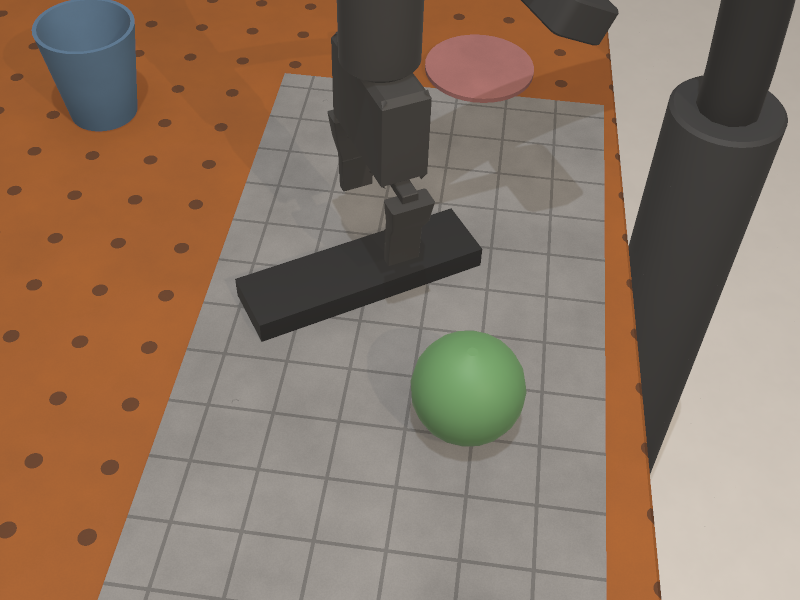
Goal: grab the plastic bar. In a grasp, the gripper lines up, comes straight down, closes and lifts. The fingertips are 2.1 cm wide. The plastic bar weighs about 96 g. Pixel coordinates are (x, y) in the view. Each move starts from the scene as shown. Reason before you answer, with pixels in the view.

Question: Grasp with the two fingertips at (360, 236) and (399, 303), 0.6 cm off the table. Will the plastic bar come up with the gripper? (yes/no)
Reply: Way in: clear.
The fingers overlap it by 0.9 cm from their tips.
Width at the pads: 4.3 cm
Once gripped, the pads press on it head-on.
Weight: about 96 g
Center of mass: (361, 271), 1.3 cm horizontally from the middle of where it's gripped
The pads can hold that.
Answer: yes

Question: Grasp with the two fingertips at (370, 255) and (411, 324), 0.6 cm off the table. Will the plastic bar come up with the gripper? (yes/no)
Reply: Way in: a finger hits the plastic bar at (356, 249).
Answer: no

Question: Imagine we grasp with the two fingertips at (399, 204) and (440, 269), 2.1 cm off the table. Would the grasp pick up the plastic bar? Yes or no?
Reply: Way in: clear.
Between the pads: nothing. They close 0.5 cm short of it.
Answer: No

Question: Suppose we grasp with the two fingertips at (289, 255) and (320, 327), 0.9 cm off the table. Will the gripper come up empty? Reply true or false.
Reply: Way in: clear.
The fingers overlap it by 0.7 cm from their tips.
Width at the pads: 4.4 cm
Once gripped, the pads press on it about 5° from head-on.
Weight: about 96 g
Center of mass: (361, 271), 4.0 cm horizontally from the middle of where it's gripped
The pads can hold that.
Answer: false

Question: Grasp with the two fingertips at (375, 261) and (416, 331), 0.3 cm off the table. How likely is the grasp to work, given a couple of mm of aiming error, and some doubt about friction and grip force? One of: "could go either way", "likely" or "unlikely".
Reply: Way in: a finger hits the plastic bar at (360, 253).
Answer: unlikely

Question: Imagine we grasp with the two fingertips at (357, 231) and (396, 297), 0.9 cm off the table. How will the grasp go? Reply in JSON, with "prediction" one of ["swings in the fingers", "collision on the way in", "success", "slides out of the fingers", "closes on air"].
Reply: Way in: clear.
The fingers overlap it by 0.7 cm from their tips.
Width at the pads: 4.4 cm
Once gripped, the pads press on it head-on.
Weight: about 96 g
Center of mass: (361, 271), 1.2 cm horizontally from the middle of where it's gripped
The pads can hold that.
Answer: {"prediction": "success"}
